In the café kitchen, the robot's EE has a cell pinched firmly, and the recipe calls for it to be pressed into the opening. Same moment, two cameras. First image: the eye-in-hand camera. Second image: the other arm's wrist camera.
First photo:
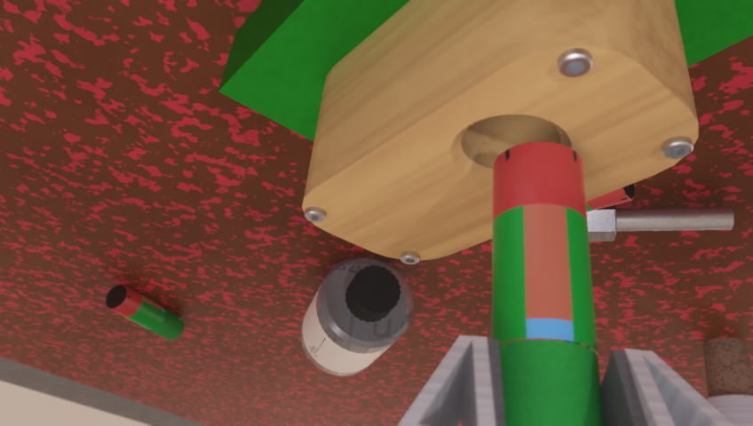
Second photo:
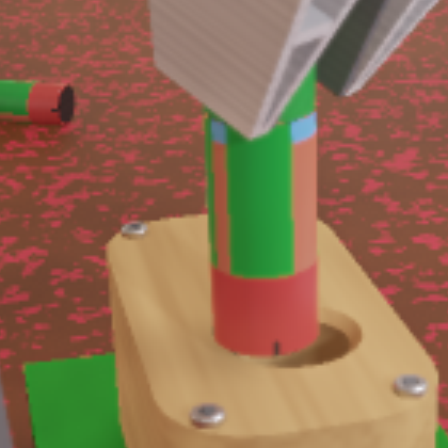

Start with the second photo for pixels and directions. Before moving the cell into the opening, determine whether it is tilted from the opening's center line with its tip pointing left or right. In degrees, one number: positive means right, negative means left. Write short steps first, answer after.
Tip at (265, 334)
20 mm back along its center line: (261, 196)
If it were straight, that would be at (261, 196)
The difference has a component of 0.0 px left
At about 7.71 px/mm, that's 0.0 / 7.71 = 0.0 mm
Its back end leans asin(0.0 / 20) = 0° that way
=> 0
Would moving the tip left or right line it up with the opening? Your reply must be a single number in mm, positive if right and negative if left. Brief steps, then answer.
Tip at (265, 334), opening at (292, 334)
Gap along the axis ≈ 1.7 mm
Pushed straight in, it lands at (266, 345)
Its miss has a component of 26.4 px left
Scale that way ≈ 7.31 px/mm
Offset = 26.4 / 7.31 = 3.6 mm
=> 3.6
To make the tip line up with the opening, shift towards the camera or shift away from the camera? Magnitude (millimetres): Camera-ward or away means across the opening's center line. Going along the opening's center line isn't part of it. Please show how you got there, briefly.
The second photo: tip at (265, 334), opening at (292, 334)
The first photo: tip at (536, 165), opening at (510, 151)
Let g be the gap along the axis, d the offset away from the second photo's camera, and s the offset to the right in the second photo
s ≈ -3.6 mm
In the second photo it looks 0.1 mm out along the axis: 0.89 g + 0.45 d + 0.01 s = 0.1
In the first photo it looks 4.3 mm across the axis (right is positive): -0.89 d - 0.45 s = 4.3
Solving: g = 1.7 mm, d = -3.0 mm
=> 3.0 mm away
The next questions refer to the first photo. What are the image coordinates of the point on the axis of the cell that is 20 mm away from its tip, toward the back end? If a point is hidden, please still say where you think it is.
(540, 277)
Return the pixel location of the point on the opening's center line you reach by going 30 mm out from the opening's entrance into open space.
(511, 325)
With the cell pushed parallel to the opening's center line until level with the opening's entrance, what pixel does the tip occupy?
(536, 157)
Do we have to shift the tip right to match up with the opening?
No
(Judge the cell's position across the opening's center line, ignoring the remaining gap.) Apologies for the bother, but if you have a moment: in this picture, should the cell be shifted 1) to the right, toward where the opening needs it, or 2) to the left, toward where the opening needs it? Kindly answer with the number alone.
2
